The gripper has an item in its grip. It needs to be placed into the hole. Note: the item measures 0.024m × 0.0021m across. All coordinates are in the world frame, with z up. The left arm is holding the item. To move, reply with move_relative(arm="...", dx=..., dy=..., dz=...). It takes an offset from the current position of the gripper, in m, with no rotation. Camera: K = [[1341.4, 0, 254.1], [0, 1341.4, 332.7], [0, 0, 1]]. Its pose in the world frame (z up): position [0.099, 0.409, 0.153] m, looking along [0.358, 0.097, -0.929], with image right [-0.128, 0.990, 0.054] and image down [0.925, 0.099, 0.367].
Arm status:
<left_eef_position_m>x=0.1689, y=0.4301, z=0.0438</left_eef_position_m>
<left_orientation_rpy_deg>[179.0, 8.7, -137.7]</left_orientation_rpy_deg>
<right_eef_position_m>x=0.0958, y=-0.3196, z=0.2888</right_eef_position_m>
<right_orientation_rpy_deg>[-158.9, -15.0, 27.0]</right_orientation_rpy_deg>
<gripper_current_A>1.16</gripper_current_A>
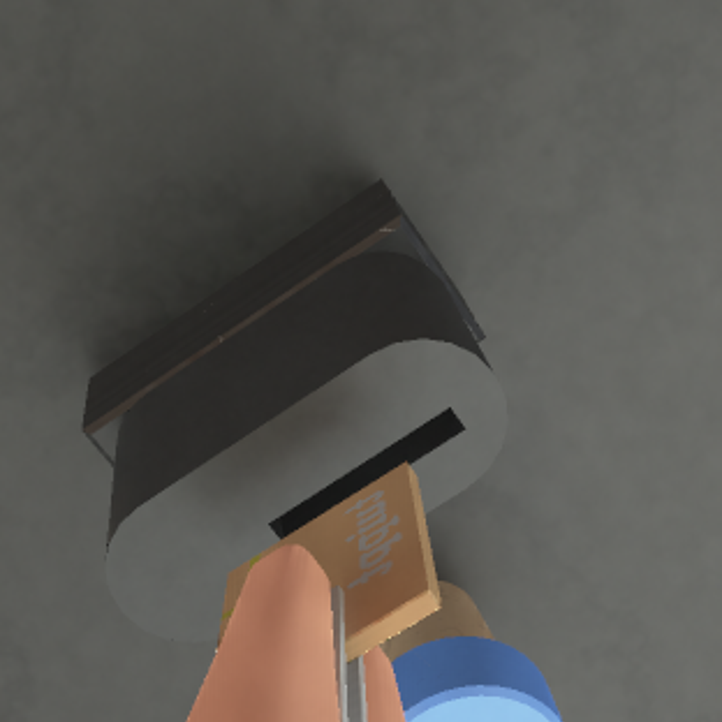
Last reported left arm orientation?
[179.0, 8.7, -137.7]
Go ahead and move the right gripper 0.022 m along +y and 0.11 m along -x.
move_relative(arm="right", dx=-0.1100, dy=0.0220, dz=0.0000)
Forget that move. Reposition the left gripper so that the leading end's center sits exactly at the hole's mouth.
move_relative(arm="left", dx=-0.0029, dy=0.0055, dz=-0.0069)
